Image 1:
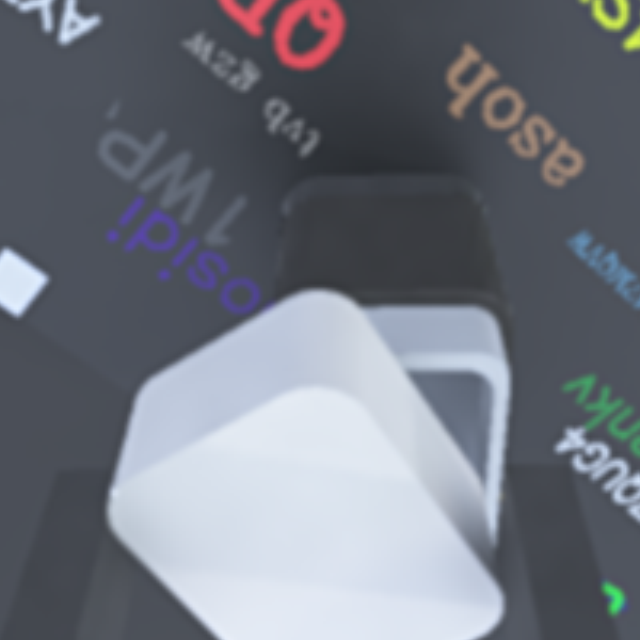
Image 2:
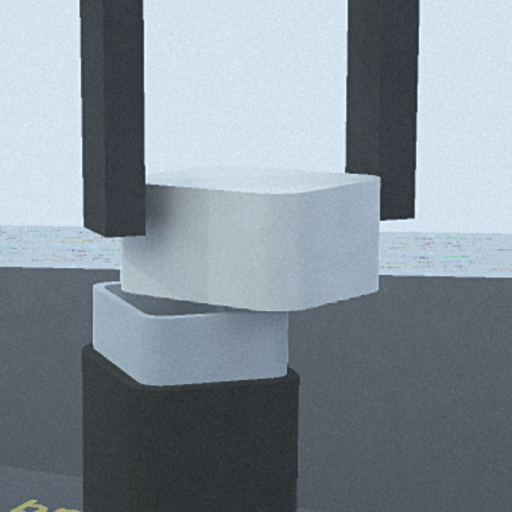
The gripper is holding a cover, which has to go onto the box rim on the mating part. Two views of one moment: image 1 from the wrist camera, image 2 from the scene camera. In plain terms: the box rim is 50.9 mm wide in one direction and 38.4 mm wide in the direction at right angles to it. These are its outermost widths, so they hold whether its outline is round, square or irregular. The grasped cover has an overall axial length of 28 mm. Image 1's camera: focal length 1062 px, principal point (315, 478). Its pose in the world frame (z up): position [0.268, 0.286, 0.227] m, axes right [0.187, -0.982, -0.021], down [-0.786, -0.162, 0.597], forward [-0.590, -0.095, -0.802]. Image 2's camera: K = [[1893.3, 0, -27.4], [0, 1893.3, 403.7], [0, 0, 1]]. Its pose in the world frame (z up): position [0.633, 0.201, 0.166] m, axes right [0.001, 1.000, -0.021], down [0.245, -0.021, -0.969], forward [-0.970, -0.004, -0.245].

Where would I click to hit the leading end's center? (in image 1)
(315, 455)
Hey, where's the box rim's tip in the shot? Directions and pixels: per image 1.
(393, 477)
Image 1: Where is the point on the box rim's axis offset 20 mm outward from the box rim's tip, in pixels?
(397, 549)
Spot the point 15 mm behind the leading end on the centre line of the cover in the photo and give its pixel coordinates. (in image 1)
(313, 509)
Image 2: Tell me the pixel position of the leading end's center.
(247, 289)
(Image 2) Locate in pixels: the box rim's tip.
(187, 296)
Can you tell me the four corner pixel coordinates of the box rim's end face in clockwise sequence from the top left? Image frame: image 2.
(87, 283), (225, 274), (295, 310), (144, 320)
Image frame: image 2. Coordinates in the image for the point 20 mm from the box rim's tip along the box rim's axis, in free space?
(187, 218)
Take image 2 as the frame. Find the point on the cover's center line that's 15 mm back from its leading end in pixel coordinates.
(248, 231)
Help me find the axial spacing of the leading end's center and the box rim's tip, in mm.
2.0
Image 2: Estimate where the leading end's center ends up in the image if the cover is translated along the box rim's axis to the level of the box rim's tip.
(247, 297)
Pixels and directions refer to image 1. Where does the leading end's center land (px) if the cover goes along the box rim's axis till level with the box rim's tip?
(315, 448)
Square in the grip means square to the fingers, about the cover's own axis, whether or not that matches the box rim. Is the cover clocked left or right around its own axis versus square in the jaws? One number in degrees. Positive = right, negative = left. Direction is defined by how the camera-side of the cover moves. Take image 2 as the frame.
+31.6
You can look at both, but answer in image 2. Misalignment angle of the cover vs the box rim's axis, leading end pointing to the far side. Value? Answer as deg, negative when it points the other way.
-0.8
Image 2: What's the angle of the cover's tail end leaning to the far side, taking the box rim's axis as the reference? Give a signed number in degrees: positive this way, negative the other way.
+0.8
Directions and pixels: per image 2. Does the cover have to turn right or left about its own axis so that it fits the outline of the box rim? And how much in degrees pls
31.6° left
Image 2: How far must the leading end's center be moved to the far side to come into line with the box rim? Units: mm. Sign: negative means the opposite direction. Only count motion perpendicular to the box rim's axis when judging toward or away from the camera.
+1.4
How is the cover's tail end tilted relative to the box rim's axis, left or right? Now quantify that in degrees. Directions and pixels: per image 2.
0.6° left
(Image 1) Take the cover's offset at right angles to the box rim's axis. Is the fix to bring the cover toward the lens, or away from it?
Away from the lens, 6.6 mm.
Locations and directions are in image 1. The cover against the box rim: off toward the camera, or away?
toward the camera
